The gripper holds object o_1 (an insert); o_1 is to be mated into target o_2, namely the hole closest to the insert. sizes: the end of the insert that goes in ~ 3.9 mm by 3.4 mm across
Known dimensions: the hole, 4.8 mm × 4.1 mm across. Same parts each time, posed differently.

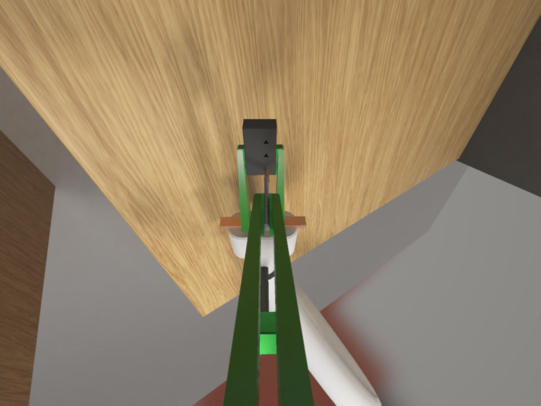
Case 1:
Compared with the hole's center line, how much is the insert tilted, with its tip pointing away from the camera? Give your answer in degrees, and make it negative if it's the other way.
0

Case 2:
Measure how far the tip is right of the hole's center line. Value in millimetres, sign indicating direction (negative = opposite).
0

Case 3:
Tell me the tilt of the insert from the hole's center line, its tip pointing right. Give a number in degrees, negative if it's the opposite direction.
0
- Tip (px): (266, 172)

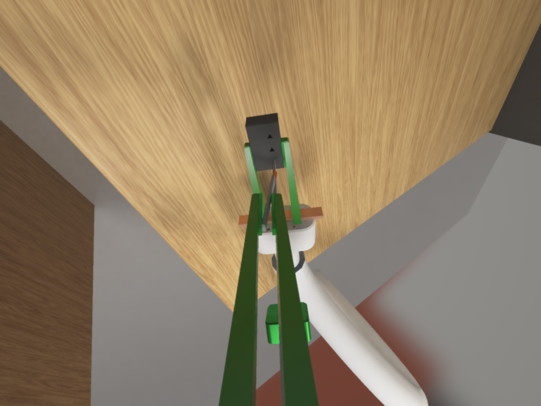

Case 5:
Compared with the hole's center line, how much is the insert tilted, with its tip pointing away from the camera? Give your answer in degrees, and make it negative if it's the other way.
-2

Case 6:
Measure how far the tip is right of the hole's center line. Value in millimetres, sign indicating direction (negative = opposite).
2

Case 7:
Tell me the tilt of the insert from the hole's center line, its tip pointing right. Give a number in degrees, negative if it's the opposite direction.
9
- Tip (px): (275, 171)

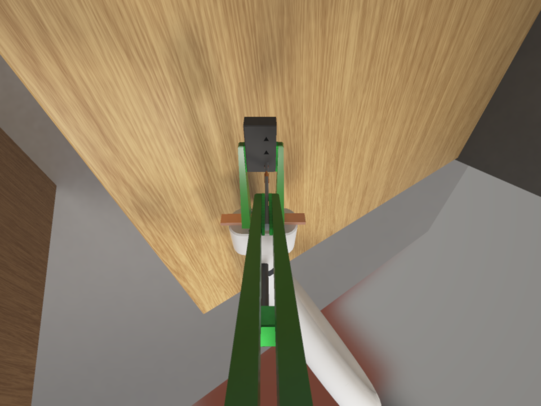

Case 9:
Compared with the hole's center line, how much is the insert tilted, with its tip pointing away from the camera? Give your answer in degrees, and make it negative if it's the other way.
0

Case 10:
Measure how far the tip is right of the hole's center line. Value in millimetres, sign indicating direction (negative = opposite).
0

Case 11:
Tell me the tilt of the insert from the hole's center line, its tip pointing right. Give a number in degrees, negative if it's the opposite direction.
0
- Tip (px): (266, 172)

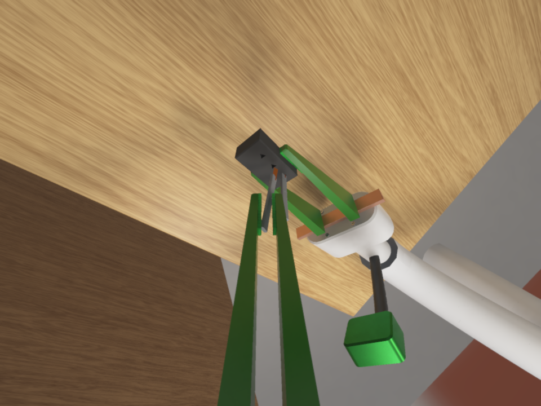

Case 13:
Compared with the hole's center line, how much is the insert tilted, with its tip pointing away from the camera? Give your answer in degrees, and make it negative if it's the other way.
-6

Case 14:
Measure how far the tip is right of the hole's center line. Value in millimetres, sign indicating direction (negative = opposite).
2

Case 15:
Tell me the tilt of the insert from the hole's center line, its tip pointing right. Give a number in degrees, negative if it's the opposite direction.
8
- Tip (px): (275, 169)

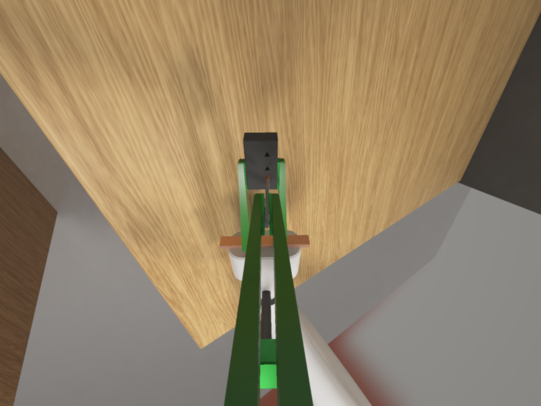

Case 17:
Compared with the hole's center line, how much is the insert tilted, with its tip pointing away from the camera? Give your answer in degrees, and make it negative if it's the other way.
0

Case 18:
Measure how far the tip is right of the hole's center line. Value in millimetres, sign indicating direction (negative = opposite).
0

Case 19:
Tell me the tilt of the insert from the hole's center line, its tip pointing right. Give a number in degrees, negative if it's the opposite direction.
1
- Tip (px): (267, 176)

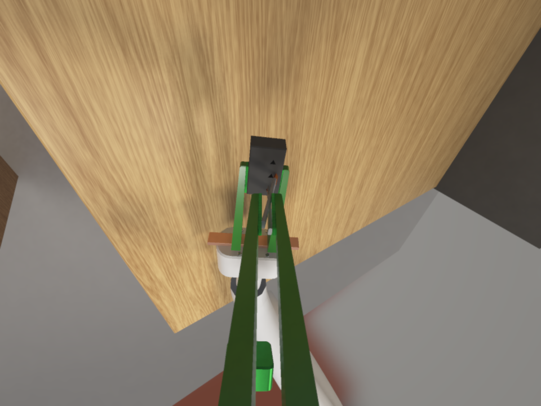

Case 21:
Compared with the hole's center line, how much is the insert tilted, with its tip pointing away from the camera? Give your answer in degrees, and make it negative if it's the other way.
3

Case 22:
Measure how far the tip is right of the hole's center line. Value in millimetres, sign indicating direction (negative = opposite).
4

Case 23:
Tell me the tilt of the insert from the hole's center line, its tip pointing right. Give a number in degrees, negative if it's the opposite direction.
11
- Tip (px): (276, 175)
